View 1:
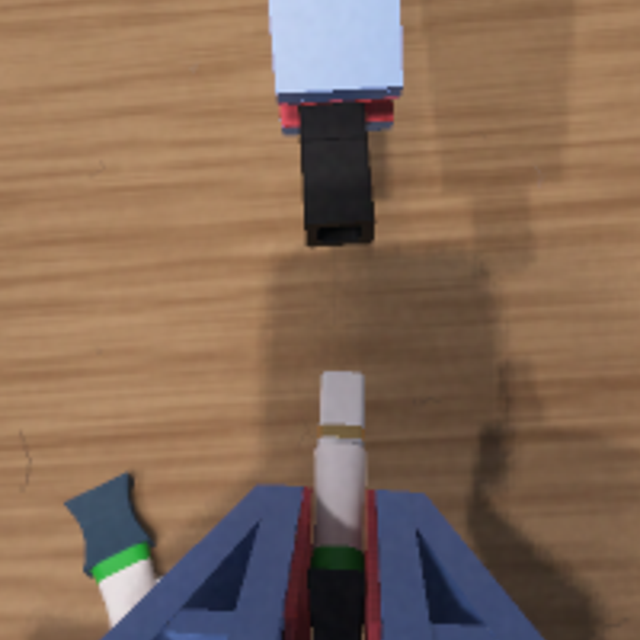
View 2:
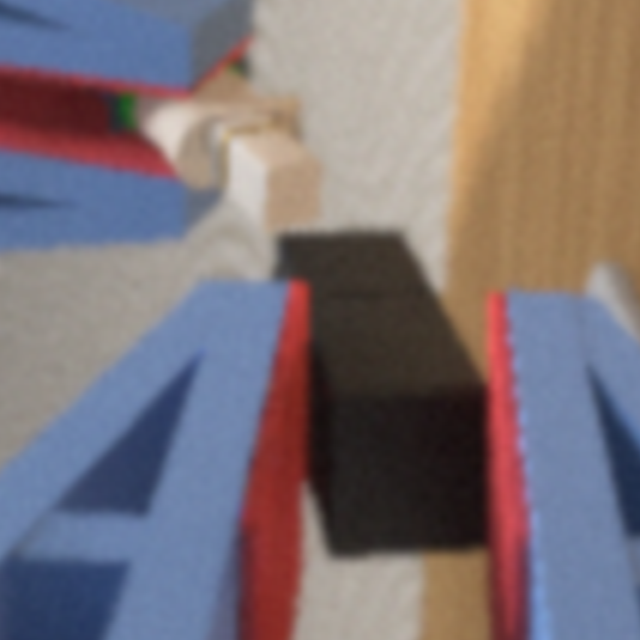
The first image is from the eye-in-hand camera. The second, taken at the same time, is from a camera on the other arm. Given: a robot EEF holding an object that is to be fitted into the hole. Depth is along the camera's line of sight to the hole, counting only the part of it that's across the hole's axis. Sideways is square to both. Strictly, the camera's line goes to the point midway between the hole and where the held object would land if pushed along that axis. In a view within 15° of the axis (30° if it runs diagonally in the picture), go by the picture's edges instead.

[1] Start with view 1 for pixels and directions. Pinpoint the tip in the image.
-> (343, 382)

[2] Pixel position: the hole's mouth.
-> (339, 234)

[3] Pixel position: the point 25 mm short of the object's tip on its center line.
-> (336, 621)

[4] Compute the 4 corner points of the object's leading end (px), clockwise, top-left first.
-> (321, 370), (364, 371), (364, 393), (322, 391)

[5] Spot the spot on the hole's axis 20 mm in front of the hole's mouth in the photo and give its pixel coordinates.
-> (351, 402)

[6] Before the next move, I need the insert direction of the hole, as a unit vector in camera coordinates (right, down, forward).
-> [-0.04, -0.88, 0.47]

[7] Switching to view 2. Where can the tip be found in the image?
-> (292, 195)

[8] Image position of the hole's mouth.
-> (339, 297)

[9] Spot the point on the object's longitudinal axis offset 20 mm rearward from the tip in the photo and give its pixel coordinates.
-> (191, 103)

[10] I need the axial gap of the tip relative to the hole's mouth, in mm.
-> 17.8 mm

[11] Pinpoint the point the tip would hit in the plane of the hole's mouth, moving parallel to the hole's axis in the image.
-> (327, 284)

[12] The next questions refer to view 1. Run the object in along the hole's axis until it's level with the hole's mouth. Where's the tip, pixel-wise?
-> (332, 232)

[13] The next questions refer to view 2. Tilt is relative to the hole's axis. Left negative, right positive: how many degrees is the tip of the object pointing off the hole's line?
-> 14.3°

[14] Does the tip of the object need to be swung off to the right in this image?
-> No.

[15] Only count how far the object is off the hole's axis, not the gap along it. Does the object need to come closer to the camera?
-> No.

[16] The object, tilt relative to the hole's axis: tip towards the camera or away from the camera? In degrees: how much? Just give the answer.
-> away, 12.1 degrees
